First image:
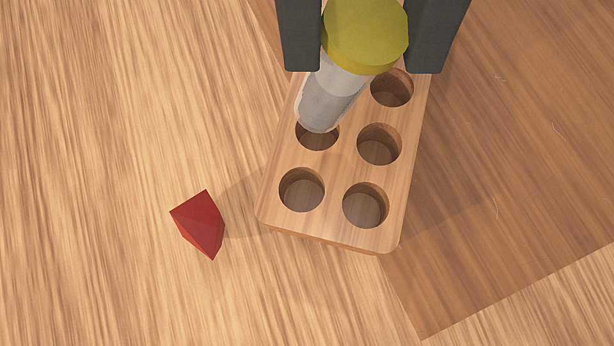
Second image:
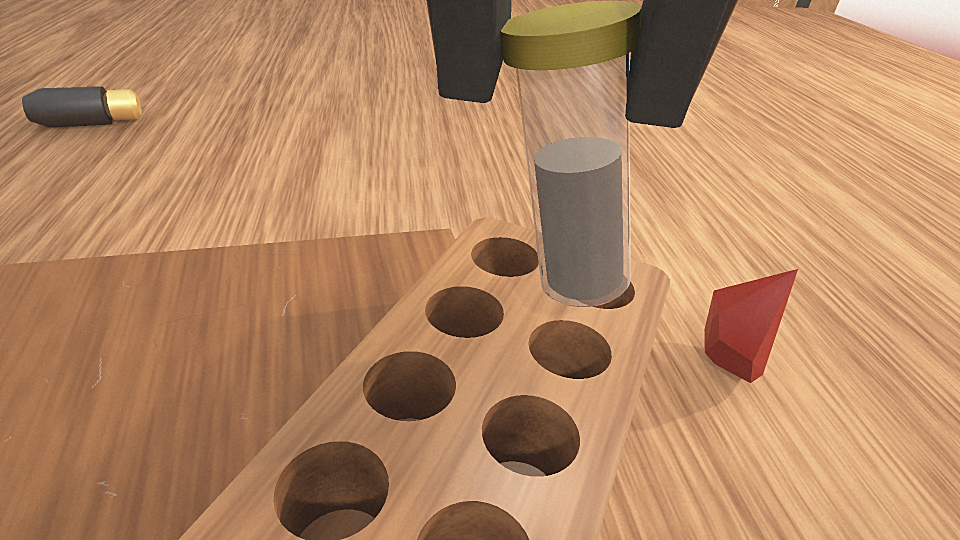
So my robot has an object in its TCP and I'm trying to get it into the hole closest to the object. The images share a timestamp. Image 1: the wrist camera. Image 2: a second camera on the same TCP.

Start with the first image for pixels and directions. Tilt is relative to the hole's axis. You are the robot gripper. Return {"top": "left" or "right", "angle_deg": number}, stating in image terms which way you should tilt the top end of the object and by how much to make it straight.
{"top": "left", "angle_deg": 14}

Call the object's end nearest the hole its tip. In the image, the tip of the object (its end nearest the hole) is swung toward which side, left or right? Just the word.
left
